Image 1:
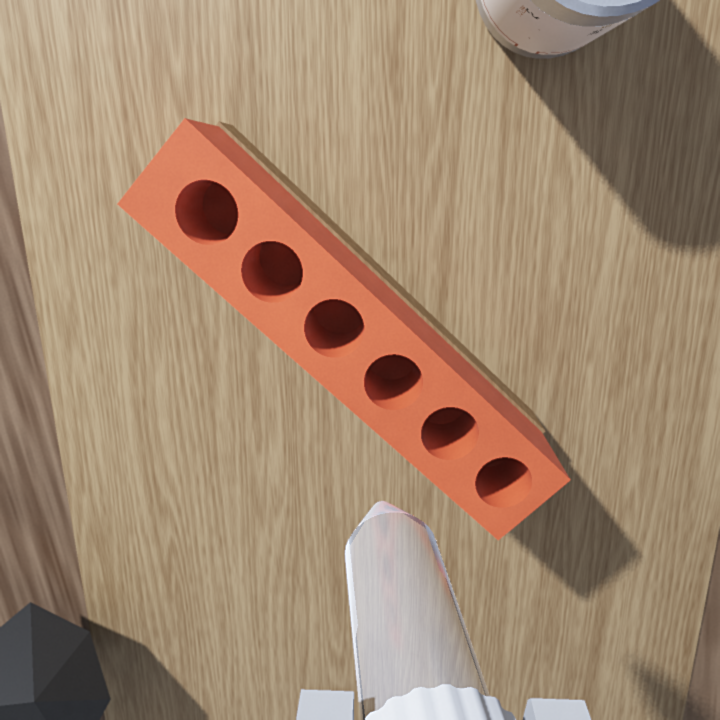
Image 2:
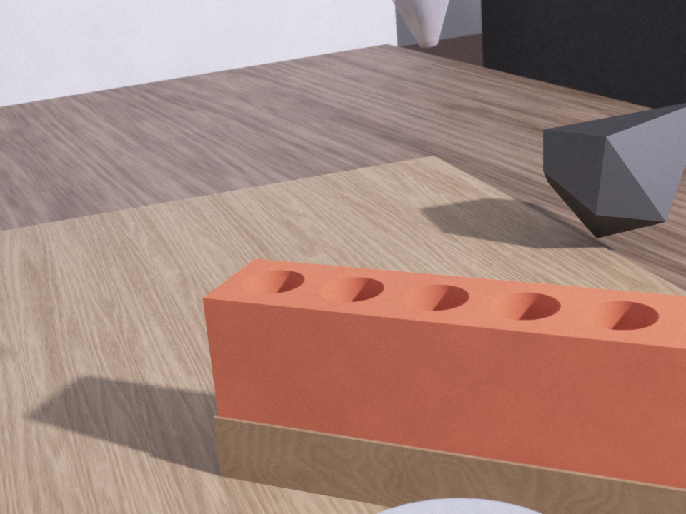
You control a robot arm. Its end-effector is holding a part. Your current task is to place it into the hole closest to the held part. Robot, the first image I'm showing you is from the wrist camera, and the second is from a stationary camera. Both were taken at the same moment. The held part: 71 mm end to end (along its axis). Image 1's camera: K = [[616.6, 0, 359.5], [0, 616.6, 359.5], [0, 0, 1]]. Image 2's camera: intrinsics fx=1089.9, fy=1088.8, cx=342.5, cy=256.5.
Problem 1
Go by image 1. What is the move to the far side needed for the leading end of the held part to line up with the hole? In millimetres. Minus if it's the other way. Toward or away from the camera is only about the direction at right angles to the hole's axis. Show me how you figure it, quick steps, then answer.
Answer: Image 1: tip at [382, 510], hole at [393, 382]
Image 2: tip at [429, 45], hole at [435, 297]
Let g be the gap along the axis, d the offset away from image 1's camera, and s the offset to the right in image 1
s ≈ -4.0 mm
In image 1 it looks 28.7 mm out along the axis: 0.34 g + 0.94 d + 0.03 s = 28.7
In image 2 it looks 70.0 mm out along the axis: 0.92 g + 0.35 d - 0.16 s = 70.0
Solving: g = 73.9 mm, d = 3.9 mm
Answer: -3.9

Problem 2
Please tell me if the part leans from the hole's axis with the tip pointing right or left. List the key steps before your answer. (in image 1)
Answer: Tip at [382, 510]
50 mm back along its center line: [419, 684]
If it were straight, that would be at [382, 688]
The difference has a component of 37.2 px right
At about 6.72 px/mm, that's 37.2 / 6.72 = 5.5 mm
Its back end leans asin(5.5 / 50) = 6° that way, so its tip points left
Answer: left

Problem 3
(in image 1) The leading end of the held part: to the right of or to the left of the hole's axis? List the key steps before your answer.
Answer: Tip at [382, 510], hole at [393, 382]
Gap along the axis ≈ 73.6 mm
Pushed straight in, it lands at [381, 394]
Its miss has a component of 11.9 px left
Scale that way ≈ 2.95 px/mm
Offset = 11.9 / 2.95 = 4.0 mm
Answer: left

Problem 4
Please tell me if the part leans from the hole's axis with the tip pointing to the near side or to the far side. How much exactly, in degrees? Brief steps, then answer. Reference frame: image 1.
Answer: If it were straight, the part would be seen about 31° from end-on
It's seen about 31° from end-on
Its back end leans 31 - 31 = 0°
Answer: 0°
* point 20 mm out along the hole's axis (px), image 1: [394, 404]
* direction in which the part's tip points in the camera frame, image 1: [-0.08, -0.29, 0.96]
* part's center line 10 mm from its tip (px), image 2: [423, 9]
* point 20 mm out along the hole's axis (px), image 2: [432, 233]
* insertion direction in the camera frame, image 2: [0.08, 0.93, 0.35]
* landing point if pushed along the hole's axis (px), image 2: [441, 289]
